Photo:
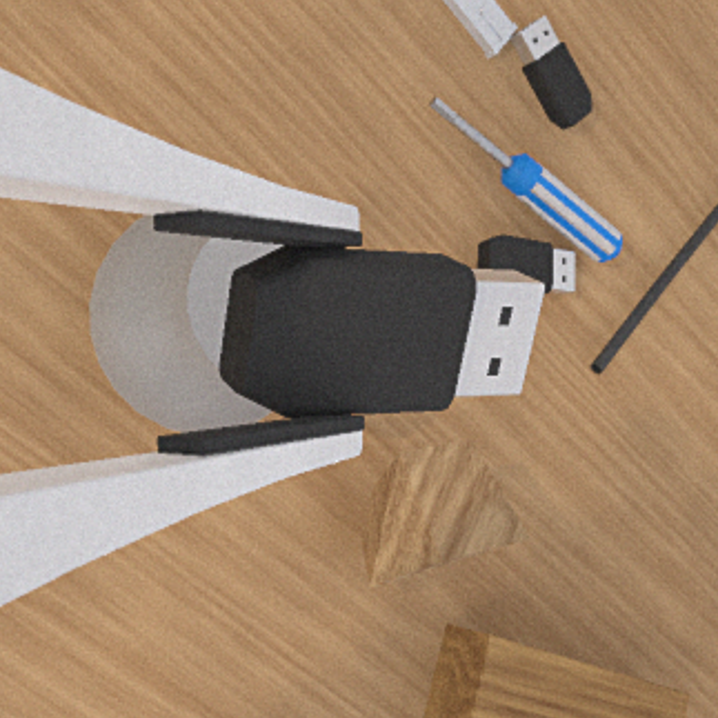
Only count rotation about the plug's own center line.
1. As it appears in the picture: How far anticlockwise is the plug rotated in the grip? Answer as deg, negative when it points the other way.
-19
